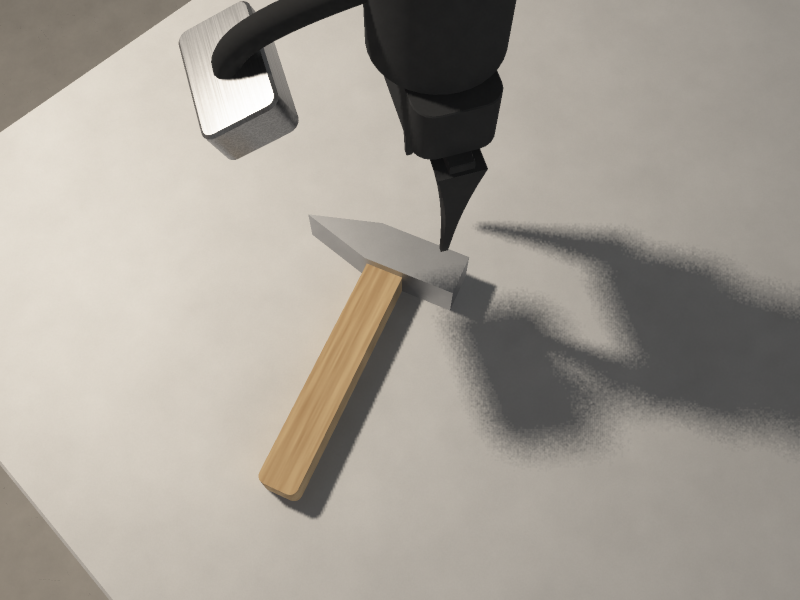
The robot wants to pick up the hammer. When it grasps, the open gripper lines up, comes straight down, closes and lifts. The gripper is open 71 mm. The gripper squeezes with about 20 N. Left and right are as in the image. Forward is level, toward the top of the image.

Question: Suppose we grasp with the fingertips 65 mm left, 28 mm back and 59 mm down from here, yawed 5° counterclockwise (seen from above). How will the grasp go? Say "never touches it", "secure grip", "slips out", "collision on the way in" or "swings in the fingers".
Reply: collision on the way in
